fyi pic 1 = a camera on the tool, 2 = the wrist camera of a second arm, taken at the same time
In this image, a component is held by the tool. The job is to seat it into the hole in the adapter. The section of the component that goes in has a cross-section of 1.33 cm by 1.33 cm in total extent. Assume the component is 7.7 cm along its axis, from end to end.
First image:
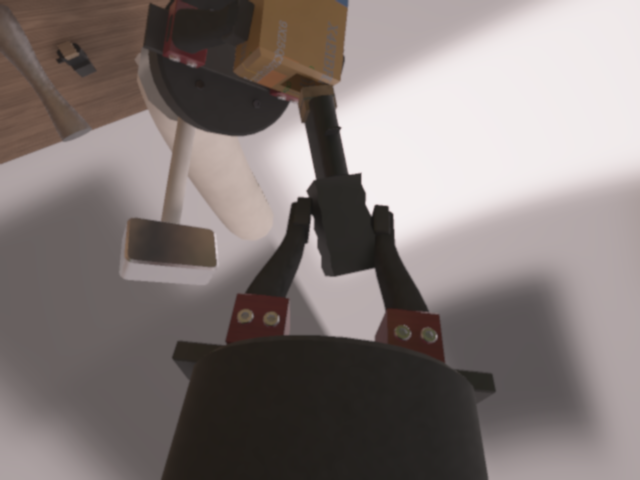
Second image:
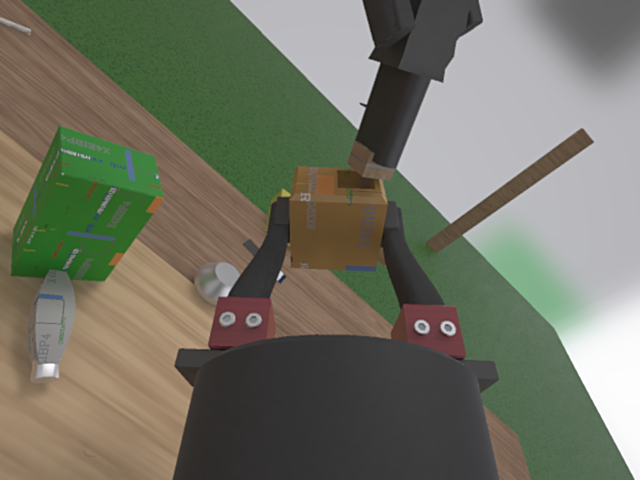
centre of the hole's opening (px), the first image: [302, 85]
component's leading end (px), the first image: [314, 93]
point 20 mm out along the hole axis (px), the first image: [297, 132]
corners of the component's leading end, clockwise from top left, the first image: [301, 87], [331, 84], [325, 98], [297, 101]
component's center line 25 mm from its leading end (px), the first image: [326, 150]
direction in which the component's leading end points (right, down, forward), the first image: [-0.20, -0.98, 0.04]
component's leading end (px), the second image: [368, 172]
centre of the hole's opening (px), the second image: [355, 179]
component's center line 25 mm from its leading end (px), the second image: [390, 109]
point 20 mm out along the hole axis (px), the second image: [360, 131]
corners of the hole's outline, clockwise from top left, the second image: [337, 170], [371, 171], [375, 189], [337, 187]
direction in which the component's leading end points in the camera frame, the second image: [-0.28, 0.85, 0.45]
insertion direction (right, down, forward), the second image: [-0.04, 0.78, 0.62]
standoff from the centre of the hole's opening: 2.4 mm
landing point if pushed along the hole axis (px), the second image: [367, 177]
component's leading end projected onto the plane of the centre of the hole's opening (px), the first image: [314, 87]
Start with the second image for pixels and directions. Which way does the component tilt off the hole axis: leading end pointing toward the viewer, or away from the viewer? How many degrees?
12 degrees toward
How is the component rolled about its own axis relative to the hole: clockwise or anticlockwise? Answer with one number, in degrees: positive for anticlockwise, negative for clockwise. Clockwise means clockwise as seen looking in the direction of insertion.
23
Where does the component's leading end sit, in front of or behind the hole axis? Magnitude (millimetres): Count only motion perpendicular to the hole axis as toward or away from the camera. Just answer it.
2.4 mm behind
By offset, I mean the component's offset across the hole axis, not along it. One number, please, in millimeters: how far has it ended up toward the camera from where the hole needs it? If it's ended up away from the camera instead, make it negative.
-2.4 mm
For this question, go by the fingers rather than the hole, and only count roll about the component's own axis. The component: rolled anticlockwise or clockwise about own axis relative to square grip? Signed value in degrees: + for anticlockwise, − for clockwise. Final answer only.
-11
